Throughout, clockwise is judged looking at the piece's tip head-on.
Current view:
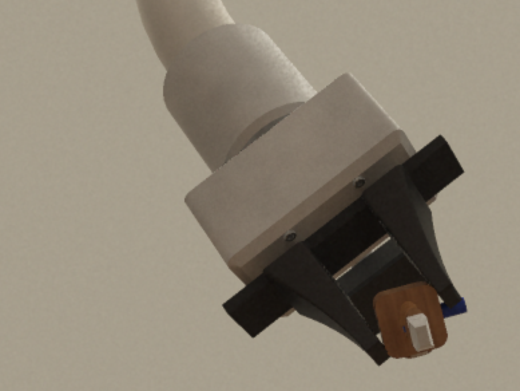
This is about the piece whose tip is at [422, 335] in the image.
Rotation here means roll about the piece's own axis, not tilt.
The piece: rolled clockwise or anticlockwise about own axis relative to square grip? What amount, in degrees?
Clockwise, 23°
